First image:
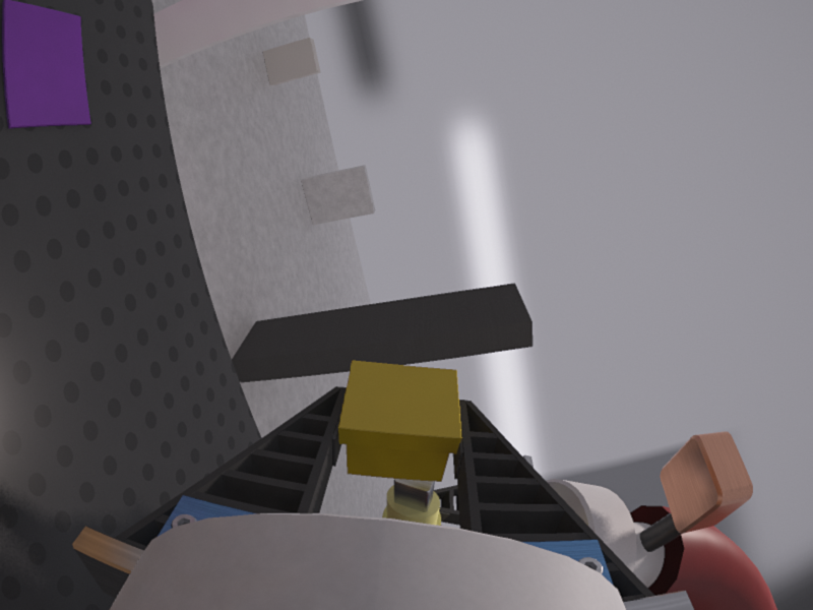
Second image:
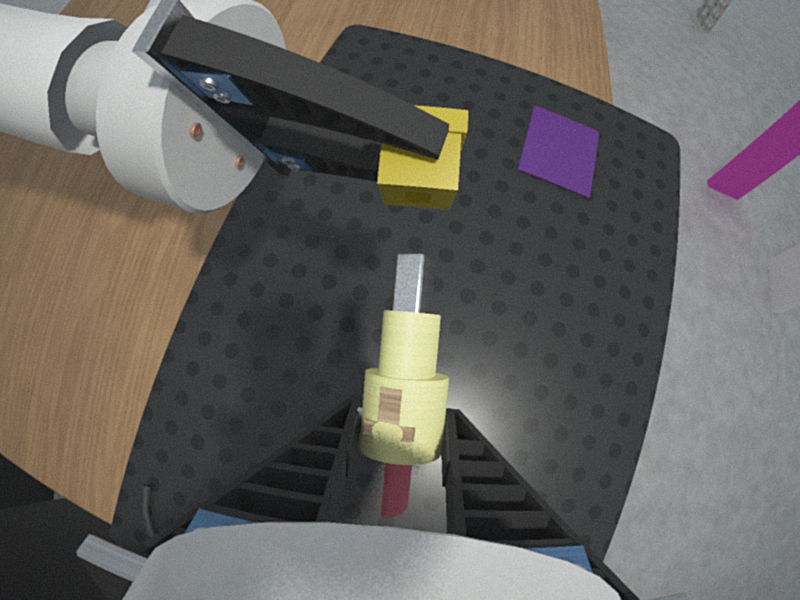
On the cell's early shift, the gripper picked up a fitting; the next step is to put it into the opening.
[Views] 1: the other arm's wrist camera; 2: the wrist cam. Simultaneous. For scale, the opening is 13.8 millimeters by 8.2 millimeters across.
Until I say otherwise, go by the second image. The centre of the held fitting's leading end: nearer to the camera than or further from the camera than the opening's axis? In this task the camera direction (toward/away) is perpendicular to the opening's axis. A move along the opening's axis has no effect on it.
nearer
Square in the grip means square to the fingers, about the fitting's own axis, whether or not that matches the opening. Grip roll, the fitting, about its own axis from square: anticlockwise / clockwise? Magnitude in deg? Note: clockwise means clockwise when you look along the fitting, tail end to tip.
anticlockwise, 18.4 deg
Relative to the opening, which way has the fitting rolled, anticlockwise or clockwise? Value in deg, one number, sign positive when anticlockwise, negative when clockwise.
18.4
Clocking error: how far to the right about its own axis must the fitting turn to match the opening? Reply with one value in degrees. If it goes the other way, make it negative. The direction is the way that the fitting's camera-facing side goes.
18.4
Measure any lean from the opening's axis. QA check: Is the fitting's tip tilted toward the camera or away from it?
The tip is tilted 3.4° away from the camera.
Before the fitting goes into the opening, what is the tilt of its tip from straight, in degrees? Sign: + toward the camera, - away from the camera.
-3.4°
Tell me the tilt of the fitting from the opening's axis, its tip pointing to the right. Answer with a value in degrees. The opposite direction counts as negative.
-0.2
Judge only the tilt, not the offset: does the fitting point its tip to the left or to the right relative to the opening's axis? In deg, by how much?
left, 0.2 deg
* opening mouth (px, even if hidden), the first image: (396, 448)
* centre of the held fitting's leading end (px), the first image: (415, 478)
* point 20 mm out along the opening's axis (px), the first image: (392, 481)
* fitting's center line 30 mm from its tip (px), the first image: (411, 515)
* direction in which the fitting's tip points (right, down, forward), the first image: [0.03, -0.82, -0.58]
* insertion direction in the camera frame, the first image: [0.08, -0.82, -0.57]
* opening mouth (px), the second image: (417, 197)
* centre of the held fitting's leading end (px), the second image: (417, 257)
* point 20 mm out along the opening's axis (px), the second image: (411, 262)
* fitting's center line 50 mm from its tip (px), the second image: (402, 431)
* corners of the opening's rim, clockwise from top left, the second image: (403, 191), (431, 193), (429, 203), (404, 201)
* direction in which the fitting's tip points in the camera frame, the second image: [0.09, -1.00, 0.04]
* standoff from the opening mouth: 19.1 mm
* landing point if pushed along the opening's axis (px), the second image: (422, 192)
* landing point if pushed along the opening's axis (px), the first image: (421, 446)
